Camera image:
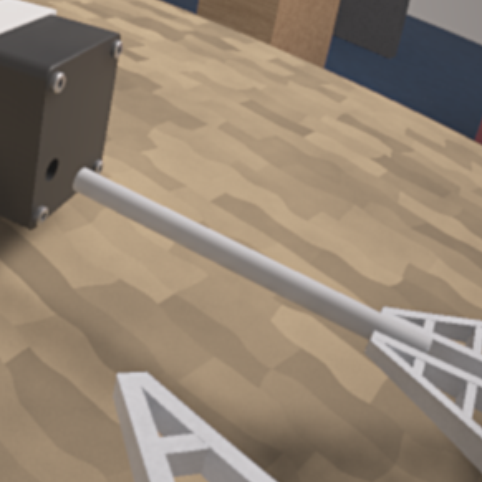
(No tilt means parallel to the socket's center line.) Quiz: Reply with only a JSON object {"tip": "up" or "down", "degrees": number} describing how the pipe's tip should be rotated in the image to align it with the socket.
{"tip": "down", "degrees": 4}
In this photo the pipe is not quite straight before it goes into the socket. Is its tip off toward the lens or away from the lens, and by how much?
Away from the lens, 4°
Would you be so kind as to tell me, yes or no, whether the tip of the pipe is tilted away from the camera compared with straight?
Yes
